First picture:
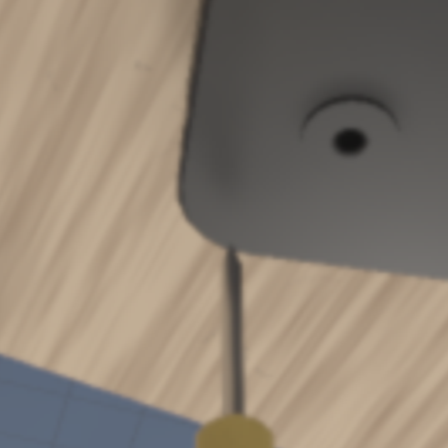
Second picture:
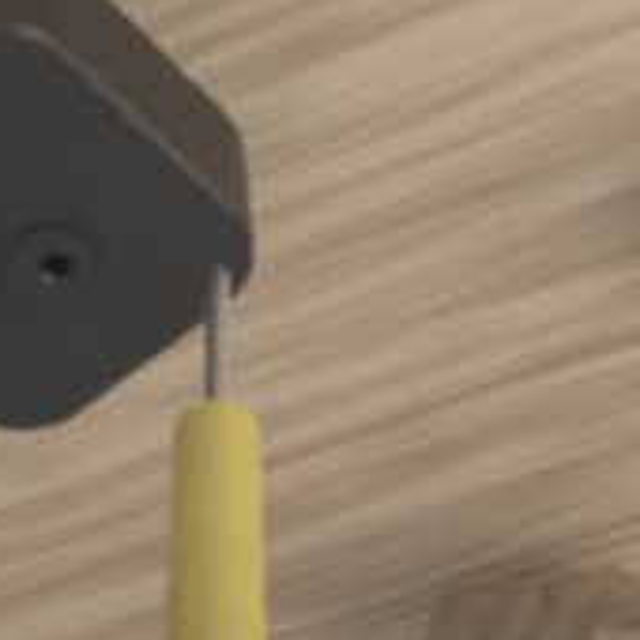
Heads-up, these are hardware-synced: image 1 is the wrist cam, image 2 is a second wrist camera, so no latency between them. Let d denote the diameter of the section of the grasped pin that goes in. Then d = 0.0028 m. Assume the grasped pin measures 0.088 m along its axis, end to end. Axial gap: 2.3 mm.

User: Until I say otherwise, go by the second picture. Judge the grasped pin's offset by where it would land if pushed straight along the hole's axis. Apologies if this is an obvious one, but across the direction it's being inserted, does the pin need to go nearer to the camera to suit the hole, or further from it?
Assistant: further
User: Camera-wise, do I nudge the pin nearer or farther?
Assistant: farther
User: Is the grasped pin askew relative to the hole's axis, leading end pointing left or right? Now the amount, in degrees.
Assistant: Right, 2 deg
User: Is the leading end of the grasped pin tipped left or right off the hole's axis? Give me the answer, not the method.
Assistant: Right
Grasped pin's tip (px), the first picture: (231, 244)
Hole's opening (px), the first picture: (349, 142)
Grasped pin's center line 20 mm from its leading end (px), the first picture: (233, 355)
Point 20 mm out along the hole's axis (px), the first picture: (353, 251)
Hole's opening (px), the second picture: (55, 267)
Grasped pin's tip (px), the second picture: (218, 262)
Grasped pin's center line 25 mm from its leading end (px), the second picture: (217, 385)
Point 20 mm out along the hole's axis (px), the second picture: (46, 366)
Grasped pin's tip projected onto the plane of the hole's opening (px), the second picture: (217, 251)
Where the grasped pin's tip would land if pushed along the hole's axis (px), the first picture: (231, 232)
